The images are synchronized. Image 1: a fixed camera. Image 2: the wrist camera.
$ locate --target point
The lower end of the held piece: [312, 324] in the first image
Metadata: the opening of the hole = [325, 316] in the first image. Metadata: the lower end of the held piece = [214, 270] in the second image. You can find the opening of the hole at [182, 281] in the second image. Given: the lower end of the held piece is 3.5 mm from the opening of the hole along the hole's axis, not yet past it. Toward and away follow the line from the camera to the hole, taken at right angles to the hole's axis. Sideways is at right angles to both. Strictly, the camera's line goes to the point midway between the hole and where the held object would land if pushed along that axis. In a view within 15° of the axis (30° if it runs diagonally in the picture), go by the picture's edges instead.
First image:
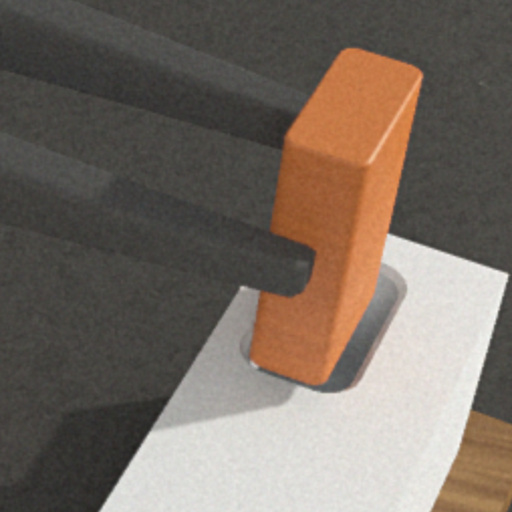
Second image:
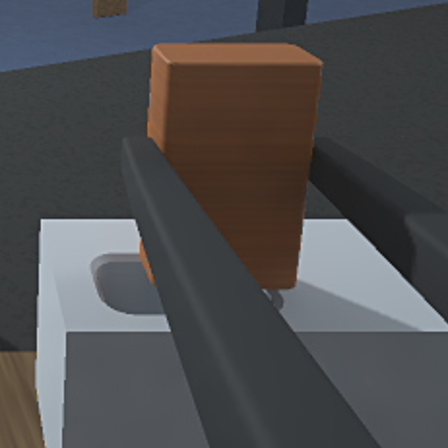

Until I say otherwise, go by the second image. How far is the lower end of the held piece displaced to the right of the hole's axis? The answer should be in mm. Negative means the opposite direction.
7.3
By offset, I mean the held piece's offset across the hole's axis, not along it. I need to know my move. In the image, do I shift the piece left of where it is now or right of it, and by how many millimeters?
Left of it, 7.3 mm
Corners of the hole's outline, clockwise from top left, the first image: [308, 242], [407, 276], [343, 395], [238, 357]
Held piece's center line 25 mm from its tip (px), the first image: [330, 233]
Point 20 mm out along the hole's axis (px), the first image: [339, 245]
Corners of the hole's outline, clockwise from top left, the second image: [92, 256], [247, 256], [285, 310], [110, 310]
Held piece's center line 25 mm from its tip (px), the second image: [223, 179]
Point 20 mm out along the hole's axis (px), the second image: [188, 210]
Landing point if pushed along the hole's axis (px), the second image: [213, 283]
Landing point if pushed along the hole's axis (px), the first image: [310, 336]
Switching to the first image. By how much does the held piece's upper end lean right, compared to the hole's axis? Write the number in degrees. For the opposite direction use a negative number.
0
